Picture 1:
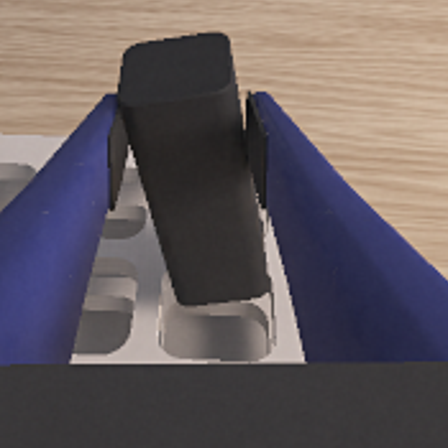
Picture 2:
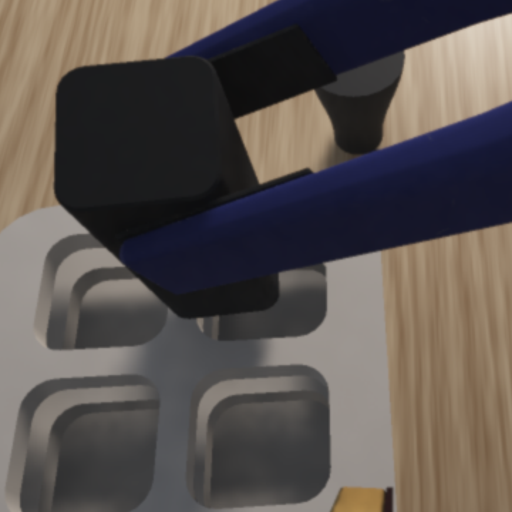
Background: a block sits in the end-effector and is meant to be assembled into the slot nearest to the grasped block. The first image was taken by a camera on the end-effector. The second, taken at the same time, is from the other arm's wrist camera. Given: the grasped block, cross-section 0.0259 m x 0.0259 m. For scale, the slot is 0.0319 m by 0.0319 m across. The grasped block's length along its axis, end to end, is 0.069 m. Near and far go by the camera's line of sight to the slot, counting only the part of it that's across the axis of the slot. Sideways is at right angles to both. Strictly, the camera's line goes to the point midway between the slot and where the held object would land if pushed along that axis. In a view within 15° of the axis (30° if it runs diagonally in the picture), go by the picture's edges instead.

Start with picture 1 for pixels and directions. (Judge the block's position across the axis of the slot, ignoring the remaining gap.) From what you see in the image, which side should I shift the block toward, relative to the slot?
The left
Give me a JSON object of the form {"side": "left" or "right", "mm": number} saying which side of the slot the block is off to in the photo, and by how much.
{"side": "right", "mm": 0.8}
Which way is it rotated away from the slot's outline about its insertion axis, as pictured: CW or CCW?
CCW
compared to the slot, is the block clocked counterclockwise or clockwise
counterclockwise
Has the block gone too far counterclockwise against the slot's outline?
Yes
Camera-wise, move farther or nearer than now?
Nearer
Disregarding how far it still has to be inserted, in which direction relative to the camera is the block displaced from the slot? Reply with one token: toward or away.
away
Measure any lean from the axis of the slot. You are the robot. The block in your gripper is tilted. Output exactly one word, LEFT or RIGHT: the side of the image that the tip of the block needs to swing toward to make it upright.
LEFT
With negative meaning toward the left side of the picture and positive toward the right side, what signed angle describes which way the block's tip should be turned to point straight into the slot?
-10°
